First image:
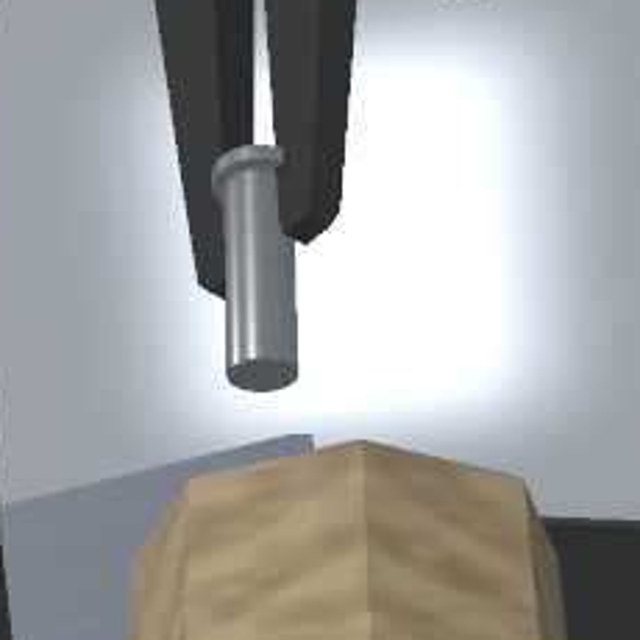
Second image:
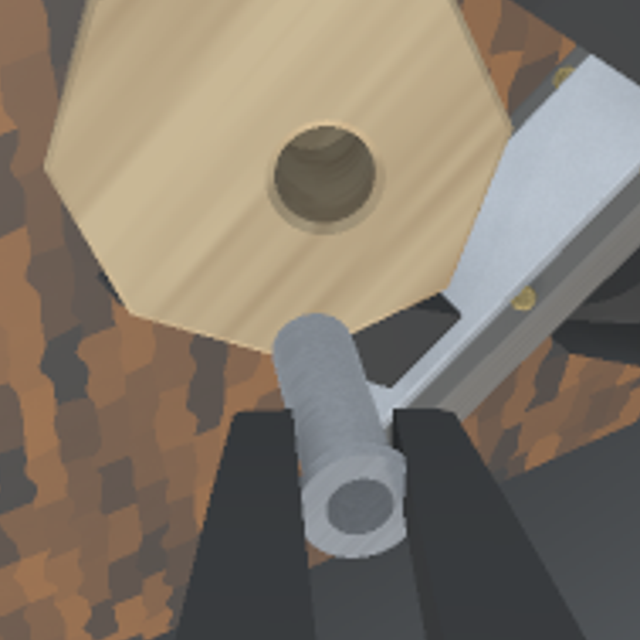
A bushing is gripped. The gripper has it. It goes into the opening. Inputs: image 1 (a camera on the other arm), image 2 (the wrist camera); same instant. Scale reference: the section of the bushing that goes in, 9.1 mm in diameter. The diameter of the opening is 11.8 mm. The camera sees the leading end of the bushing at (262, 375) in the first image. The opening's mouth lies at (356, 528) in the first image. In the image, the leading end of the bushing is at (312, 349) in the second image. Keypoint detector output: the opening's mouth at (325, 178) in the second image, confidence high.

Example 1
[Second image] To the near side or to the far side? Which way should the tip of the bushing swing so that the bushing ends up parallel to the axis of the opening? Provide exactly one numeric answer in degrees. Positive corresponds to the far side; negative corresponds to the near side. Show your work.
If it were straight, the bushing would be seen about 26° from end-on
It's seen about 33° from end-on
Its tail end leans 33 - 26 = 7° to the far side, so its tip points to the near side
Answer: 7
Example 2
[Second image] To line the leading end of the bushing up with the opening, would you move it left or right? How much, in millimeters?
right, 4.5 mm
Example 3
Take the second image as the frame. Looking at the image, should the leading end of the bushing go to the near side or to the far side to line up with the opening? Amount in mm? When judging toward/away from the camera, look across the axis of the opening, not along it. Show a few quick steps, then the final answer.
The second image: tip at (312, 349), opening at (325, 178)
The first image: tip at (262, 375), opening at (356, 528)
Let g be the gap along the axis, d the offset away from the second image's camera, and s the offset to the right in the second image
s ≈ -4.5 mm
In the second image it looks 17.9 mm out along the axis: 0.34 g + 0.94 d + 0.03 s = 17.9
In the first image it looks 19.6 mm out along the axis: 0.87 g + 0.41 d + 0.28 s = 19.6
Solving: g = 18.0 mm, d = 12.7 mm
Answer: near side, 12.7 mm
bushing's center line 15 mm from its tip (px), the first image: (260, 269)
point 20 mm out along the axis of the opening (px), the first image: (350, 394)
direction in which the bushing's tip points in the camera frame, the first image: [0.01, 0.96, -0.29]
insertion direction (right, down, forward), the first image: [0.00, 0.91, -0.42]
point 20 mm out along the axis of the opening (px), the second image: (337, 242)
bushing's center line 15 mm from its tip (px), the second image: (335, 425)
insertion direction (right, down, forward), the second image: [-0.02, -0.46, 0.89]
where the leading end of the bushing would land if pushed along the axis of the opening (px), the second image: (303, 284)
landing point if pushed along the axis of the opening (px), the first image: (263, 500)
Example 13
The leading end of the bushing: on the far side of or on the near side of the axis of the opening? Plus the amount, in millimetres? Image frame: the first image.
near side, 7.5 mm
